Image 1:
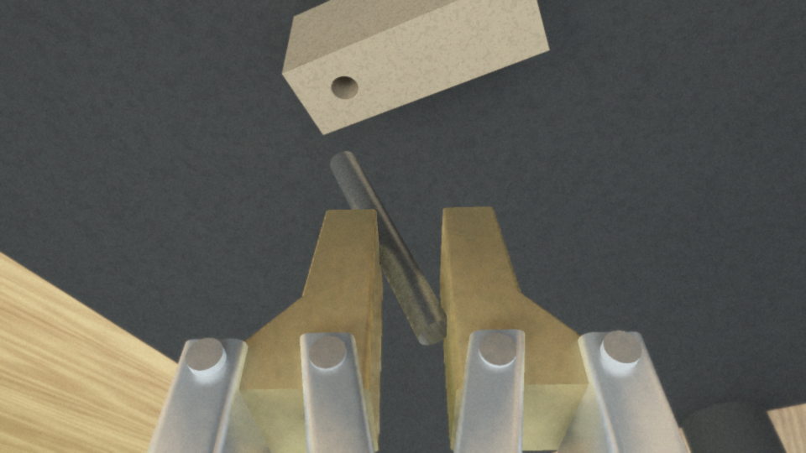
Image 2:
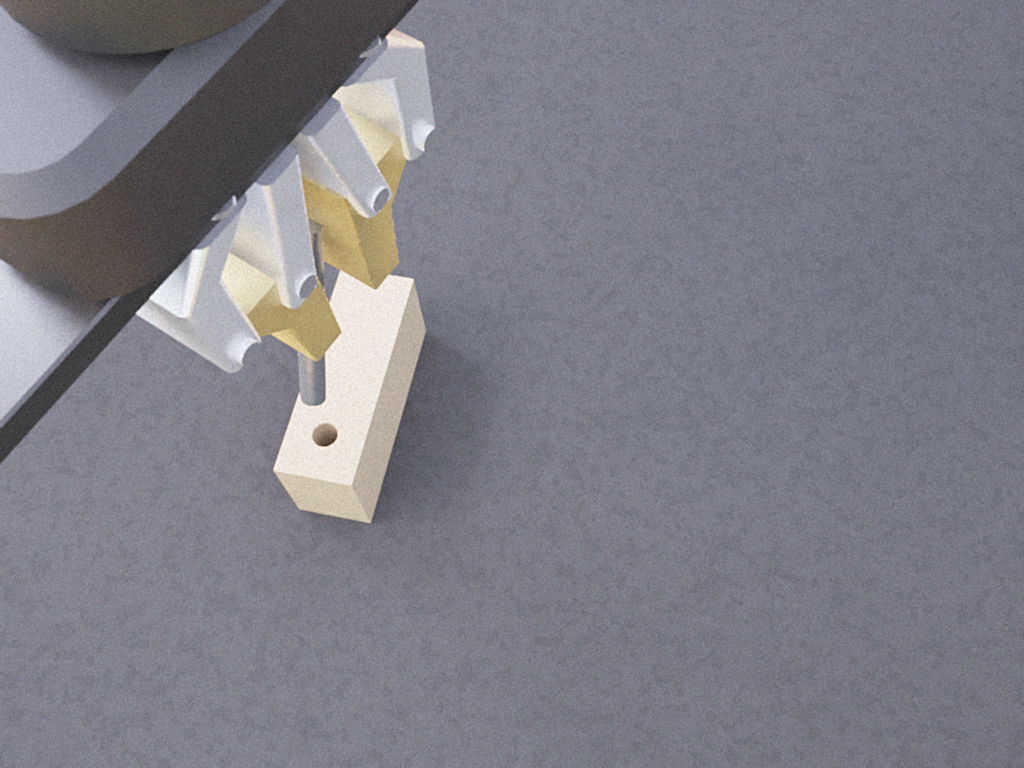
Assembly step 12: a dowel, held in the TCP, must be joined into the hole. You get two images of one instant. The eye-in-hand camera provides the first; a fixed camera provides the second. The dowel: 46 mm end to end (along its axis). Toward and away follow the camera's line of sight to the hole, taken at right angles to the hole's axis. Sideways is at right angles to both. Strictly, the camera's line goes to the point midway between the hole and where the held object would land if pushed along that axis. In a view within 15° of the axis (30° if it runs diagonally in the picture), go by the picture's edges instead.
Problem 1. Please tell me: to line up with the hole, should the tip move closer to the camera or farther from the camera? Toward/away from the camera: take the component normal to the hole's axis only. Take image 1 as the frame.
Closer
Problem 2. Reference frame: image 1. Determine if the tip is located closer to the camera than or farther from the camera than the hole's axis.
Farther
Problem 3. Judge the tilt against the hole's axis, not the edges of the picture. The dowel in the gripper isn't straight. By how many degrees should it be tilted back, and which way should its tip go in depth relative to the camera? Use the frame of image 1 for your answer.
6°, tip toward the camera
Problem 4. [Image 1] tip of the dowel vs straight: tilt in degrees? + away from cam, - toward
+6°
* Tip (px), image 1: x=343, y=162
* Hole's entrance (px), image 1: x=344, y=88
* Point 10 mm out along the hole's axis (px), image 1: x=343, y=114
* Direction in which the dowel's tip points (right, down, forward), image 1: [-0.38, -0.64, 0.67]
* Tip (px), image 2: x=313, y=397
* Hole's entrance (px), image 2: x=325, y=434
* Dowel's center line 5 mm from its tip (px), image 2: x=312, y=381
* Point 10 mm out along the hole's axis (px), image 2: x=316, y=417
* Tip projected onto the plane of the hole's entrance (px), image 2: x=334, y=439
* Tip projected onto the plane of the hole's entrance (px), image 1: x=347, y=98
